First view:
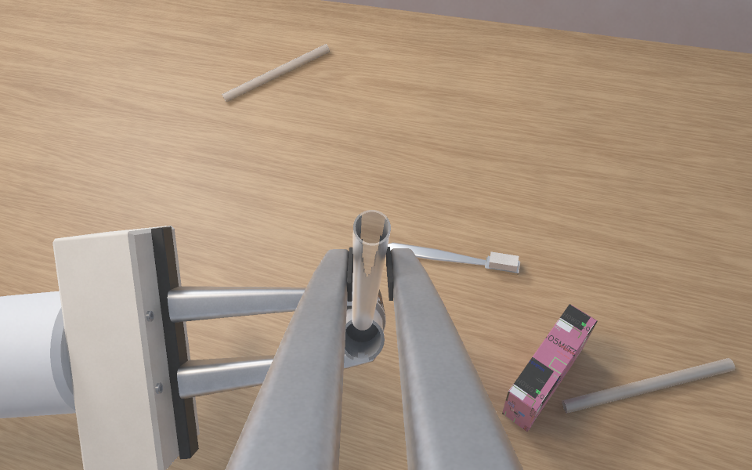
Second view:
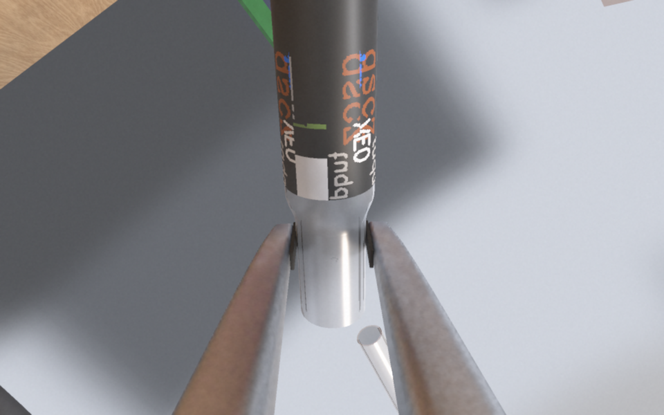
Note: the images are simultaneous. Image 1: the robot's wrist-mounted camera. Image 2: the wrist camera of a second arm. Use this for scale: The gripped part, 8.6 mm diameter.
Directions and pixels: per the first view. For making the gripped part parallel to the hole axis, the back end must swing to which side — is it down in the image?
yes
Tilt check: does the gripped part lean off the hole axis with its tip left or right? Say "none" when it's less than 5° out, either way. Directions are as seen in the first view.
none
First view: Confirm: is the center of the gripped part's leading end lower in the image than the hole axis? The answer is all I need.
no
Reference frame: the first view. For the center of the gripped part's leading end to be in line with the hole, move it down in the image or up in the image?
down
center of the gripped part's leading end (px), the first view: x=362, y=319
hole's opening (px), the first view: x=361, y=339
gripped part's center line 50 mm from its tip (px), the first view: x=365, y=292
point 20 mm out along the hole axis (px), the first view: x=361, y=351
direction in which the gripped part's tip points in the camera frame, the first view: [-0.04, 0.32, 0.95]
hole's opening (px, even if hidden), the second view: x=333, y=306
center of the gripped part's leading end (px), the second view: x=369, y=335
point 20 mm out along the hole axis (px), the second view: x=334, y=354
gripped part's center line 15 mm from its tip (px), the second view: x=385, y=364
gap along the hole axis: 13.4 mm
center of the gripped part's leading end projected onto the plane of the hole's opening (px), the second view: x=369, y=302
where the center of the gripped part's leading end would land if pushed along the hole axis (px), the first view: x=362, y=313
